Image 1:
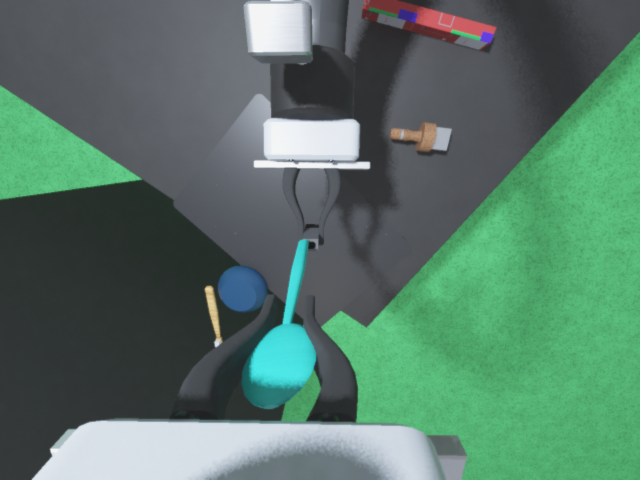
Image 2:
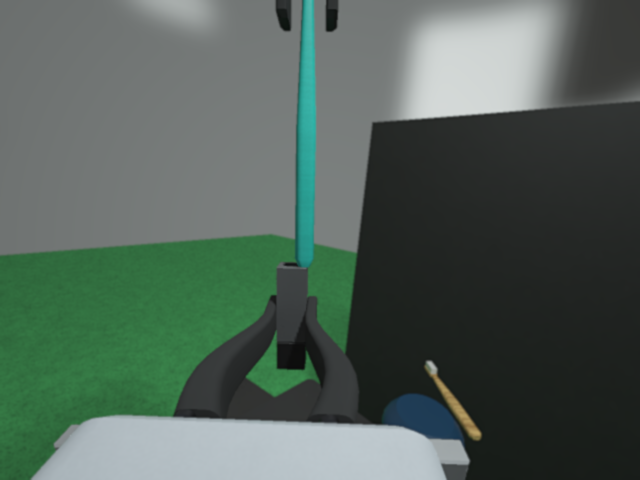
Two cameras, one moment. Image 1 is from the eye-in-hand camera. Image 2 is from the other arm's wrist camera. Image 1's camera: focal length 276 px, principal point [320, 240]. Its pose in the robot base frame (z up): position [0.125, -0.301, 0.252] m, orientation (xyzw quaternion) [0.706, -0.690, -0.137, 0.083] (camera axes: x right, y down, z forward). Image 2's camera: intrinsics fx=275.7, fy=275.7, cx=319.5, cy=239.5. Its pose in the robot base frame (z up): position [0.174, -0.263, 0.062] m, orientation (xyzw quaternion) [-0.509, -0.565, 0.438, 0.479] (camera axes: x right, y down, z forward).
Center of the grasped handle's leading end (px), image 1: [303, 241]
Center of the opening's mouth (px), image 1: [310, 245]
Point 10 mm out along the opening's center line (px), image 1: [309, 249]
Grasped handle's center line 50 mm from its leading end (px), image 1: [299, 264]
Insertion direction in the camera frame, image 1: [0.01, -0.31, 0.95]
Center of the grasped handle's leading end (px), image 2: [304, 266]
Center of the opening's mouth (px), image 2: [292, 264]
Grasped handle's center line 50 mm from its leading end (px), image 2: [305, 153]
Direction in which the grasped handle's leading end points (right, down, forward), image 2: [-0.02, 0.99, 0.15]
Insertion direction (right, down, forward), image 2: [-0.02, 0.99, 0.15]
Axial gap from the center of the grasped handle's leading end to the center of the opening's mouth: 0.2 mm
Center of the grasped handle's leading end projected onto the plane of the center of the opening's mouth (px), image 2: [304, 266]
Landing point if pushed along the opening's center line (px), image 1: [304, 241]

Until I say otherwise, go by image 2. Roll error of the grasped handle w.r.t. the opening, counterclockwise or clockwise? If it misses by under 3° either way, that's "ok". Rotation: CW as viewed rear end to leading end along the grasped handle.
Counterclockwise

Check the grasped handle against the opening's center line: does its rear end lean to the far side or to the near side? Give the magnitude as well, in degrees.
0°

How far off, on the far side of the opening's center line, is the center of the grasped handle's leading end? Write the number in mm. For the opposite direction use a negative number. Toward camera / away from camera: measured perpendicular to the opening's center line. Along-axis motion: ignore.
-3.8

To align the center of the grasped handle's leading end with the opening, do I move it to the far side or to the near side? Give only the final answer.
Far side
